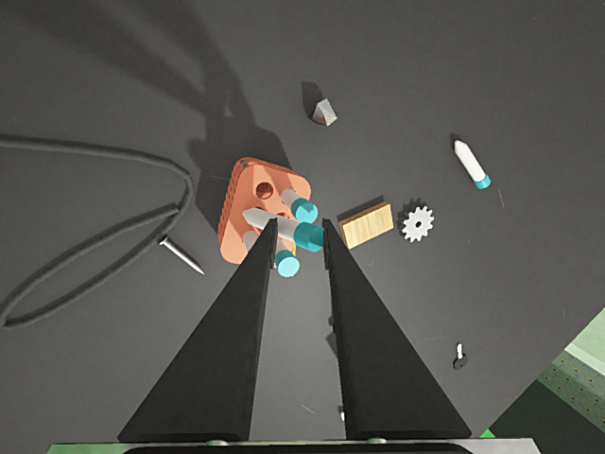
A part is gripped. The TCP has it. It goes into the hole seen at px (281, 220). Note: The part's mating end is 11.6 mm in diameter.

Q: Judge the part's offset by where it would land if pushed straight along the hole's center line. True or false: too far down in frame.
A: False

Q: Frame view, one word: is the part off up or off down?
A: up

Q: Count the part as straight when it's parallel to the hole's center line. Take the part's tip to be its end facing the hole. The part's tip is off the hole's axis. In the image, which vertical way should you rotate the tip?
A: Up

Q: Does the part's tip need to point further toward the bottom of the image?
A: No

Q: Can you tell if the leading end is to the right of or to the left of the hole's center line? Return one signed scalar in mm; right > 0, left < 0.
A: -26.3

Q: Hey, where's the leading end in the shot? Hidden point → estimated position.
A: (244, 213)

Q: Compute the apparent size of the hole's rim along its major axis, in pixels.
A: 17

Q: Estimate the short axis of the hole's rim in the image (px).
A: 15

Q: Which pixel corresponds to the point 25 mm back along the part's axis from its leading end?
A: (266, 221)

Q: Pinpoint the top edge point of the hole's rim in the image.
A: (280, 212)

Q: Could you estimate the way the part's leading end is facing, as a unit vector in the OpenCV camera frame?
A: [-0.72, -0.24, 0.66]

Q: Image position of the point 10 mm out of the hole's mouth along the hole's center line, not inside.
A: (285, 225)

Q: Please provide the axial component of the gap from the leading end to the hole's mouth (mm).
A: 1.7

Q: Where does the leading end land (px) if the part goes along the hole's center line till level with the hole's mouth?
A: (243, 212)

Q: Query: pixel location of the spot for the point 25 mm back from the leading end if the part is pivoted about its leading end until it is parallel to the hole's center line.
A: (250, 226)
